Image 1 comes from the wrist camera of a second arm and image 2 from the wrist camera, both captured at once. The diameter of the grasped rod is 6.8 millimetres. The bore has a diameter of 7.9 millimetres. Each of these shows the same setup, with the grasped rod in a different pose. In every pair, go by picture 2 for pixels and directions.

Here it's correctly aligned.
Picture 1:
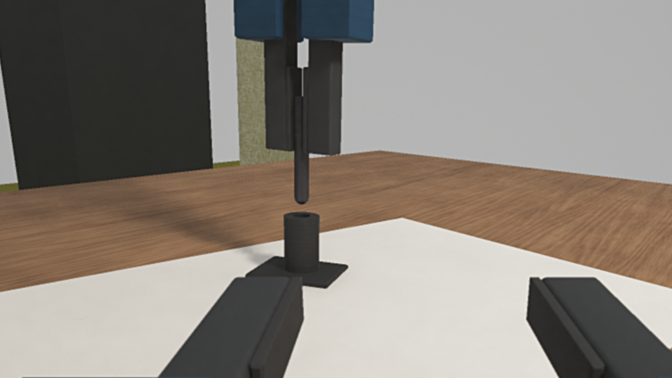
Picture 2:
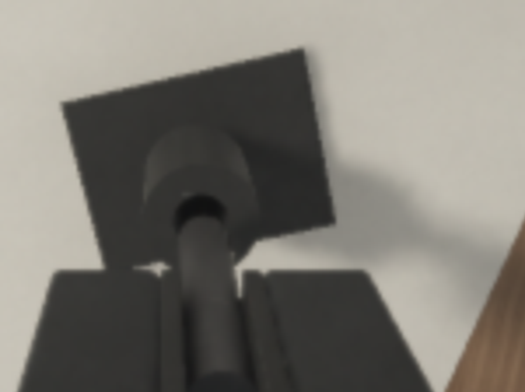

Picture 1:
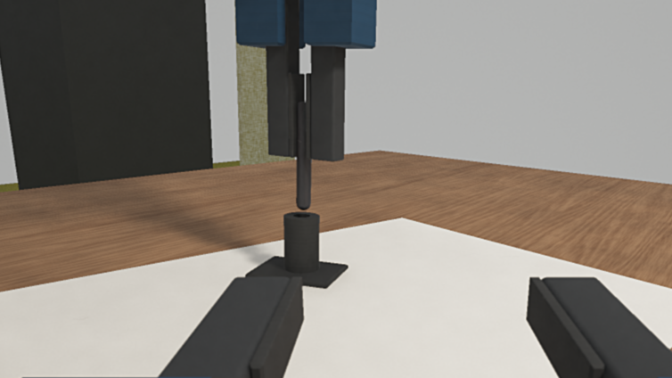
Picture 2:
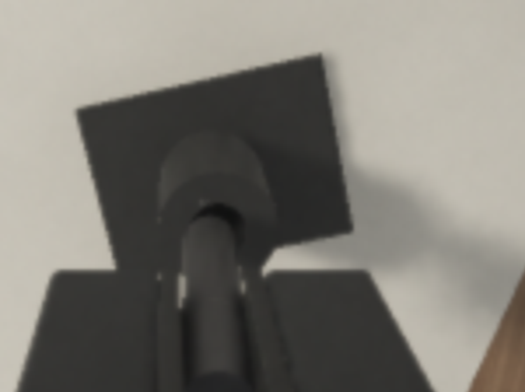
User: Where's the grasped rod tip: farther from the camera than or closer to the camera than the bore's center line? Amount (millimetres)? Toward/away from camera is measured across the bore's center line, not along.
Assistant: 1 mm closer

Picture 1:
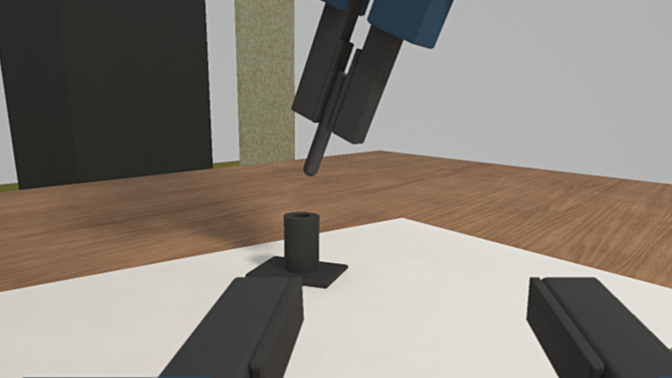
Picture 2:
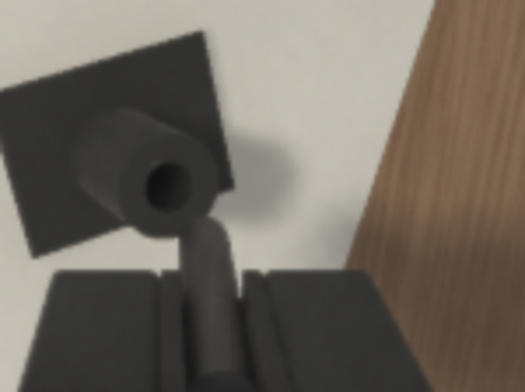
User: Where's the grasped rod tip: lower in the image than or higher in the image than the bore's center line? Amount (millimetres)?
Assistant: 2 mm lower

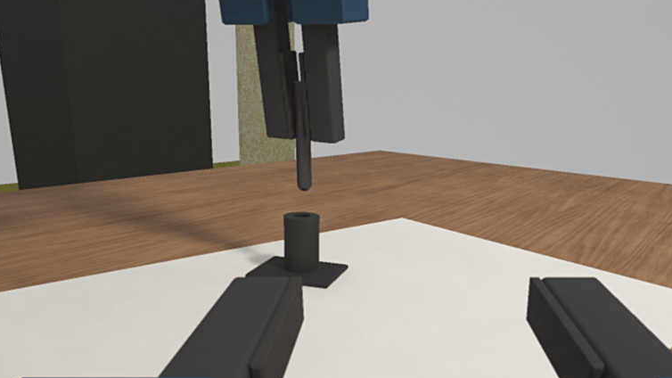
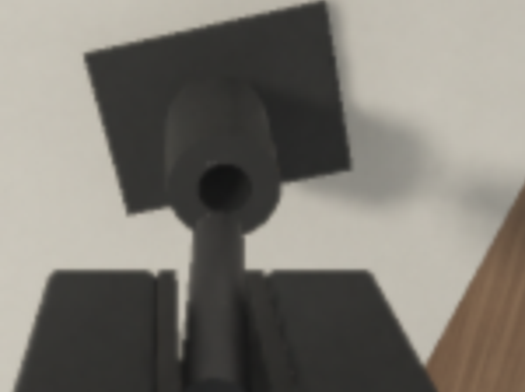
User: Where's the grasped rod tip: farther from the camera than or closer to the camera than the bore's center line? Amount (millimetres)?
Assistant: 0 mm

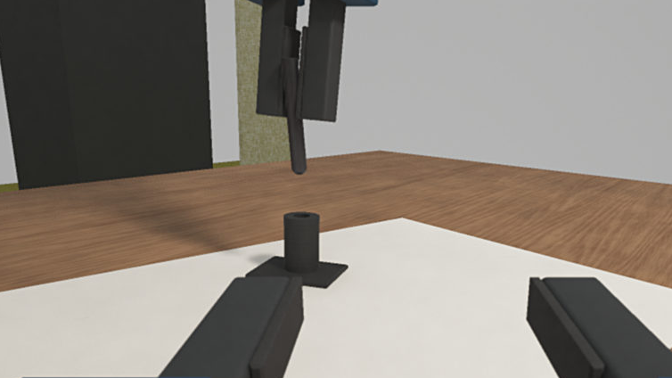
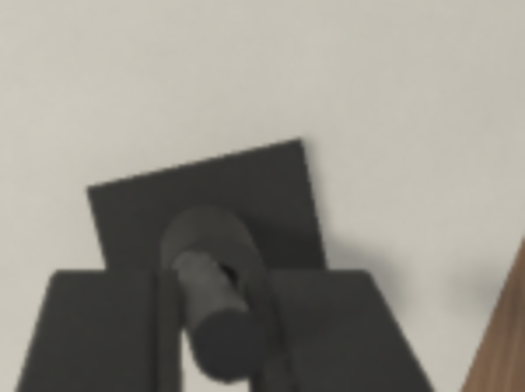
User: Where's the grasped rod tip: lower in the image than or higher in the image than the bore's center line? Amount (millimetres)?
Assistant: 8 mm higher

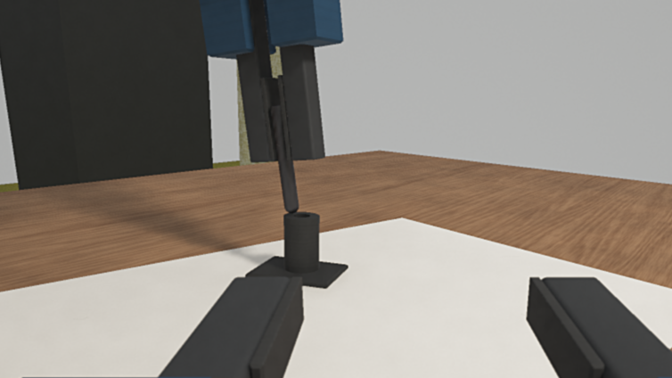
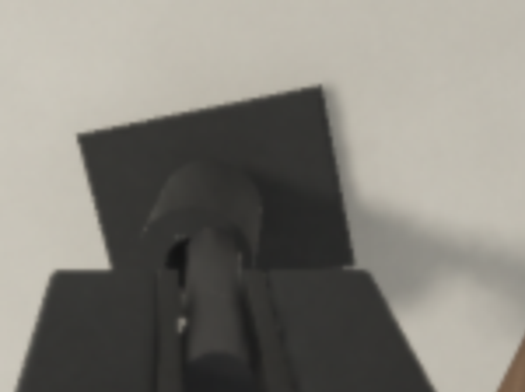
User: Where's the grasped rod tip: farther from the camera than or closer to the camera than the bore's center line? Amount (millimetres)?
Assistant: 4 mm closer
